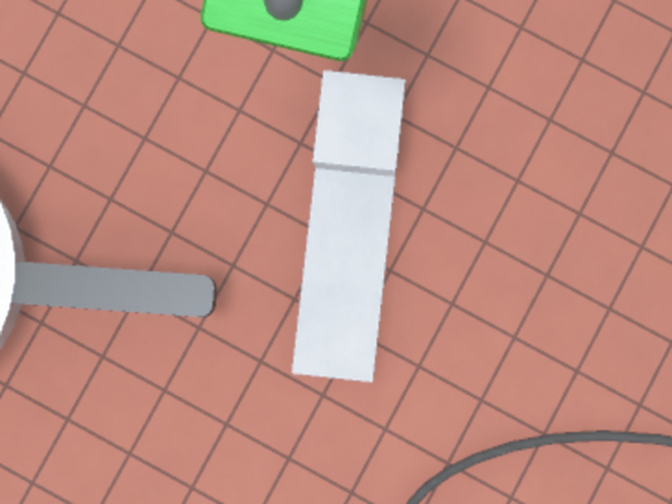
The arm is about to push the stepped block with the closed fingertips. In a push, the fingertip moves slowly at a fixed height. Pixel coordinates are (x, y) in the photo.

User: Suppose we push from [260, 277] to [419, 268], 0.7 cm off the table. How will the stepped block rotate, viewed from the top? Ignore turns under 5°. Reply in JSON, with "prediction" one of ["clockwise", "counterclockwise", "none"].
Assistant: {"prediction": "counterclockwise"}
